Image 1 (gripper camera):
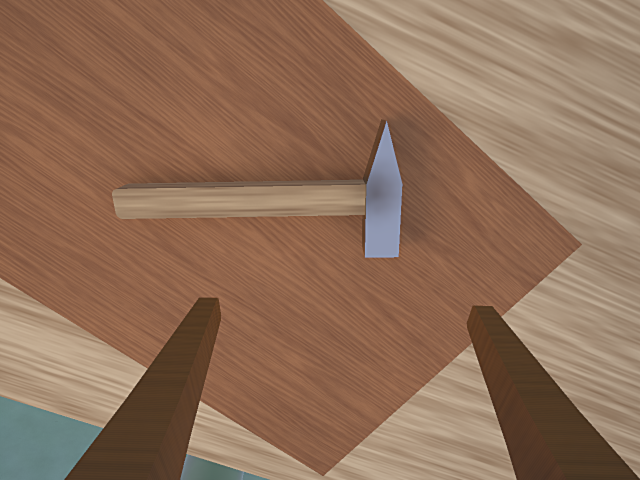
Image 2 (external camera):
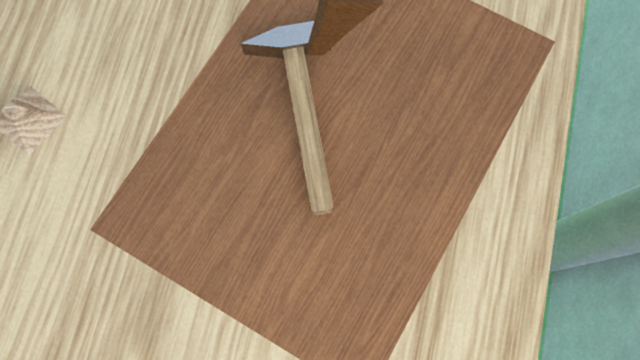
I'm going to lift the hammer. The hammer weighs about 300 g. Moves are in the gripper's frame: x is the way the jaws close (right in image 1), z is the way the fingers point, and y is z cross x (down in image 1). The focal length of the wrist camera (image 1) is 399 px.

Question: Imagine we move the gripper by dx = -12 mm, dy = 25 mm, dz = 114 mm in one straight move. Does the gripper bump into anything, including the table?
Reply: Yes.
